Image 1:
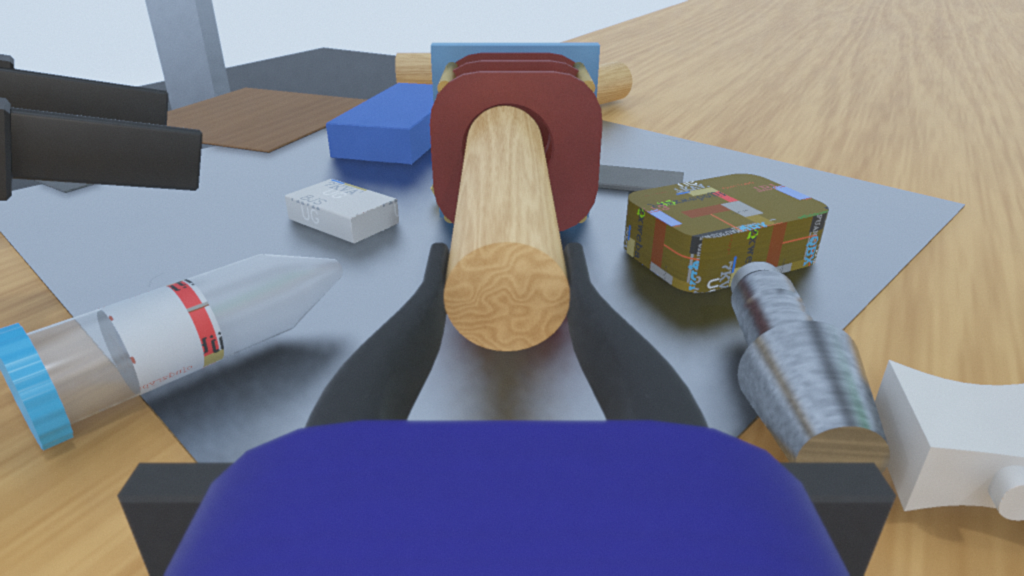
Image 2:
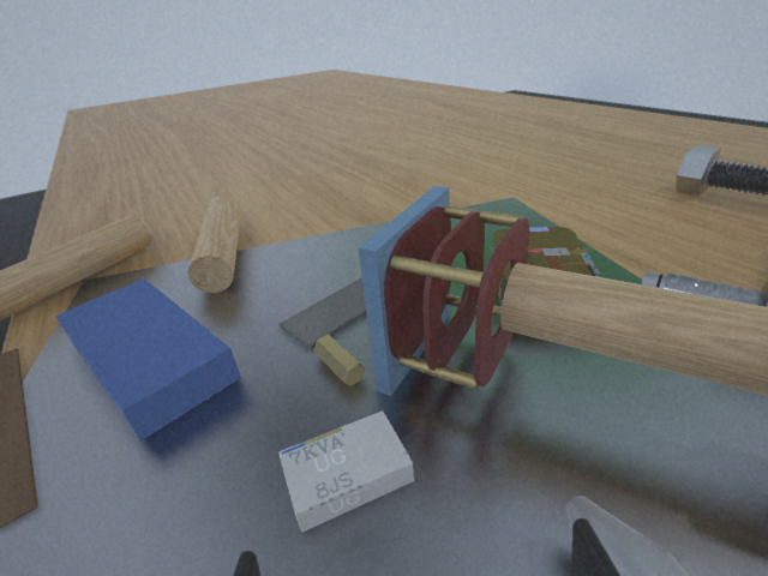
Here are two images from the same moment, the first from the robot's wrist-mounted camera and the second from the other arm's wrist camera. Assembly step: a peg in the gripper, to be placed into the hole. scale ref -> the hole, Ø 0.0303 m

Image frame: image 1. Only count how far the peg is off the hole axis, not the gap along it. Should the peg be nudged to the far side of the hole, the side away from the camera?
Yes
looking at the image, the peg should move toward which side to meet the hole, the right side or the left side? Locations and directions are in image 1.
the right side
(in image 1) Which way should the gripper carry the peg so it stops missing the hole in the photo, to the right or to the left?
It should carry it to the right.
